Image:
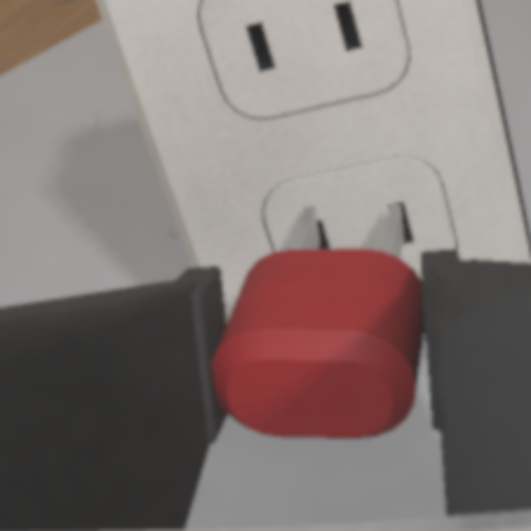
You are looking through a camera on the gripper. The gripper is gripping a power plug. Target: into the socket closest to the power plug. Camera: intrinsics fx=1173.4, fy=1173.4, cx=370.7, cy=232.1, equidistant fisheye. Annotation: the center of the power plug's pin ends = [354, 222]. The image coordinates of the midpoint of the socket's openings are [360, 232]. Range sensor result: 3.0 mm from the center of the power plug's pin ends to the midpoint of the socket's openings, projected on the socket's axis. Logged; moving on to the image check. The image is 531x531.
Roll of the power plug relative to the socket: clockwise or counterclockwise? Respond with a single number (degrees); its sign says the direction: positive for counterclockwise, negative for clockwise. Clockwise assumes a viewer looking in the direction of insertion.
-9

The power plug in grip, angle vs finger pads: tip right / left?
right

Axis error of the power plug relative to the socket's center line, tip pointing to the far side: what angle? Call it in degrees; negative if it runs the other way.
-1

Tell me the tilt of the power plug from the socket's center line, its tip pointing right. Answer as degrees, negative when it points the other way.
7

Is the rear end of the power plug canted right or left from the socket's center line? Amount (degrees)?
left, 7°

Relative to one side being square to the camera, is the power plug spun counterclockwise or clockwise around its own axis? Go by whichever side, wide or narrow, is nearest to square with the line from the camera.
counterclockwise

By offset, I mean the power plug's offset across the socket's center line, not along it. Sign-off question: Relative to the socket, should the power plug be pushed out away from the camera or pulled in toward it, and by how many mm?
Out away from the camera, 3 mm

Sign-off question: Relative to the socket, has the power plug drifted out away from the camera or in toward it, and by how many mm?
In toward the camera, 3 mm
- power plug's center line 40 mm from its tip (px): [310, 390]
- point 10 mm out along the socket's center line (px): [360, 266]
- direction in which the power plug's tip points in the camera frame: [0.12, -0.51, 0.85]
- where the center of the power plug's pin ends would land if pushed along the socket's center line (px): [355, 212]
